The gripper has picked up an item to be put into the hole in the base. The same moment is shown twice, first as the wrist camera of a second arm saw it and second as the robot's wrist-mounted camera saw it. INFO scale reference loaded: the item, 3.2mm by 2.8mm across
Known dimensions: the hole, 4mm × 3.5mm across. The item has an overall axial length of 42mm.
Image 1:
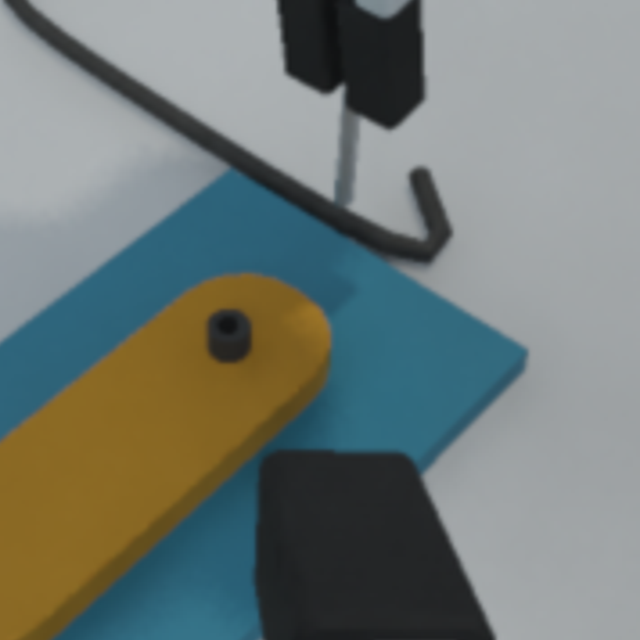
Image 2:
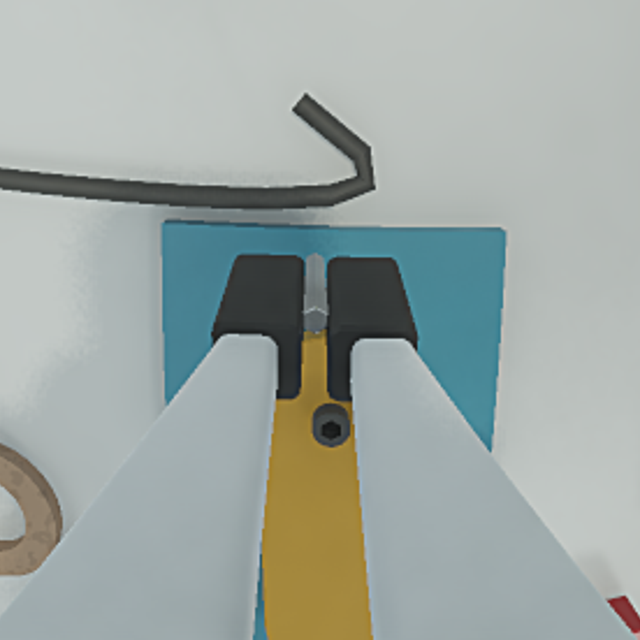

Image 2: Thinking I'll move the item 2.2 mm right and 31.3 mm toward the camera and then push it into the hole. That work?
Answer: Not yet. That move goes the wrong way. Swing the item's back end 3° away from the camera, pivoting on its tip. Move the item 2.2 mm right and 31.3 mm away from the camera. Then push it straight in.
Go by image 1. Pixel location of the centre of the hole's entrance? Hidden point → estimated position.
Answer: (228, 325)
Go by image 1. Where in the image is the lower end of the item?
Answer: (343, 202)
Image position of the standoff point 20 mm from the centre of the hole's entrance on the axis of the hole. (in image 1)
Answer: (226, 230)
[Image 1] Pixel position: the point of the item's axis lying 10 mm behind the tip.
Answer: (347, 155)
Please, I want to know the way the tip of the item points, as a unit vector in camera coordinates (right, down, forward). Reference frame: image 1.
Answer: [-0.03, 0.80, 0.60]
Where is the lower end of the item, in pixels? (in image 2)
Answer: (315, 262)
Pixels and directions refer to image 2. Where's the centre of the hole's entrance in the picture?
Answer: (331, 430)
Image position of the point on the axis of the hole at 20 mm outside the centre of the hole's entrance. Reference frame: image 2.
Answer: (333, 484)
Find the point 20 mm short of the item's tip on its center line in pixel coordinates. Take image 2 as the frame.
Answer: (315, 284)
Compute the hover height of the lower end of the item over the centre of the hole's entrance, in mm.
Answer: 1.1 mm
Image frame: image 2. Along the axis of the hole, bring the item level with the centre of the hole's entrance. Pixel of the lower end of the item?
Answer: (315, 260)
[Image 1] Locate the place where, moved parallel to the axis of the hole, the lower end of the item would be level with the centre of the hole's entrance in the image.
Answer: (343, 207)
